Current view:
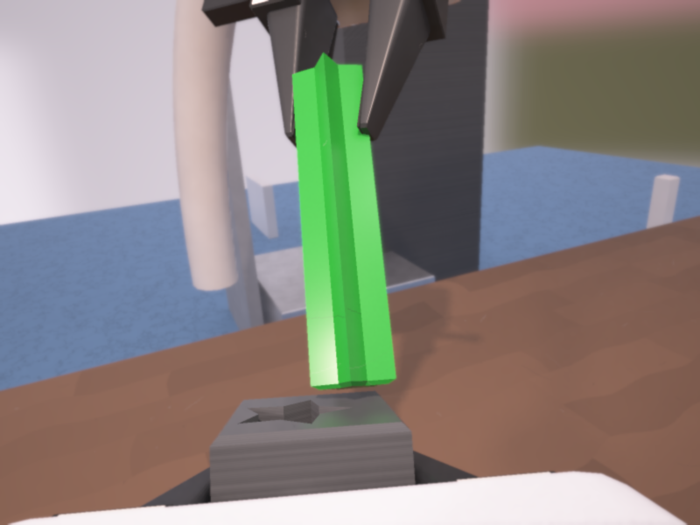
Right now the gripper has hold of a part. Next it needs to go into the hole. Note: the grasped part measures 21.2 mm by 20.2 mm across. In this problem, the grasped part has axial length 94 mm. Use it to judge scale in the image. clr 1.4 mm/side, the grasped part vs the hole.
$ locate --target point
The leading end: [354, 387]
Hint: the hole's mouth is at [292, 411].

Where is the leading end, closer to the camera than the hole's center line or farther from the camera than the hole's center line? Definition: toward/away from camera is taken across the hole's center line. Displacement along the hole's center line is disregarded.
farther
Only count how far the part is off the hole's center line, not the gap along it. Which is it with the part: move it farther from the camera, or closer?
Move it closer to the camera, 10.5 mm.
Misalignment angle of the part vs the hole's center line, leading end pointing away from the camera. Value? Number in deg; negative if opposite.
-11
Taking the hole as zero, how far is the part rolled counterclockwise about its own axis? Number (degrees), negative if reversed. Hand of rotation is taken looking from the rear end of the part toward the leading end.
-27
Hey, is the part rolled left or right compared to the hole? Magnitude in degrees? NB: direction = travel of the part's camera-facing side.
27 deg left
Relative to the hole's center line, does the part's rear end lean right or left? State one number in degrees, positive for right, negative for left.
-1
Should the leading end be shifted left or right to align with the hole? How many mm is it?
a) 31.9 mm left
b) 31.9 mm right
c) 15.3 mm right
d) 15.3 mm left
d
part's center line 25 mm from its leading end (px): [346, 291]
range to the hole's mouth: 11.8 cm
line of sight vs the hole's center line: 79 deg
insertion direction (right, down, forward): [0.05, 0.99, -0.10]
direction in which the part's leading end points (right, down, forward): [0.08, 0.95, -0.29]
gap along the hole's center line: 2.9 mm
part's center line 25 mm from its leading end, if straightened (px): [349, 288]
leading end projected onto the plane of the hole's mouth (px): [355, 399]
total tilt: 12 deg
